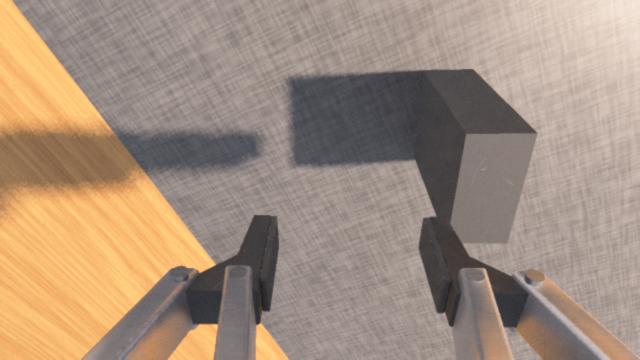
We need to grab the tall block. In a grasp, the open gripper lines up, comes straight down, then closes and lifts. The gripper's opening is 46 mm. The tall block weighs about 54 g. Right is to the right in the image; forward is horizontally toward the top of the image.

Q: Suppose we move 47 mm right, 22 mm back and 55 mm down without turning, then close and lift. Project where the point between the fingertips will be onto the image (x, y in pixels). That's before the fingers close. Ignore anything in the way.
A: (442, 195)

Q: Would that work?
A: No

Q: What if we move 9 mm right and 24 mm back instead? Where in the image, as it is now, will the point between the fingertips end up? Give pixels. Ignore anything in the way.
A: (371, 285)

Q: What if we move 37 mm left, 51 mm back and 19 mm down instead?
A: (256, 296)

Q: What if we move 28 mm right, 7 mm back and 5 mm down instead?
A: (428, 238)

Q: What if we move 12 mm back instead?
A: (348, 259)

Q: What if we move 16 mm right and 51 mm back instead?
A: (385, 335)

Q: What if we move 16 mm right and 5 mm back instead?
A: (397, 243)
